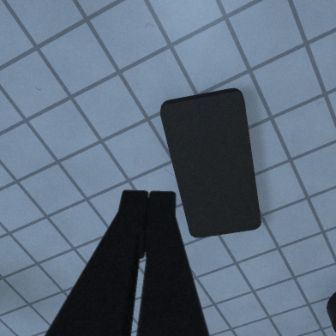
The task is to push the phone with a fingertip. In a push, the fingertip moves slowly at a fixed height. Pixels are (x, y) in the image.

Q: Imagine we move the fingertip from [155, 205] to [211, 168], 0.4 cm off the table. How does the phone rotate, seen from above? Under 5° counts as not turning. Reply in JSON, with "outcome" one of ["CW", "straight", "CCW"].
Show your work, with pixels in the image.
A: In the image, it goes mostly right.
The center of mass is at [214, 169].
The push's line passes through the center of mass.
Pushing right, through the center of mass, slides it with almost no turn.
Answer: {"outcome": "straight"}
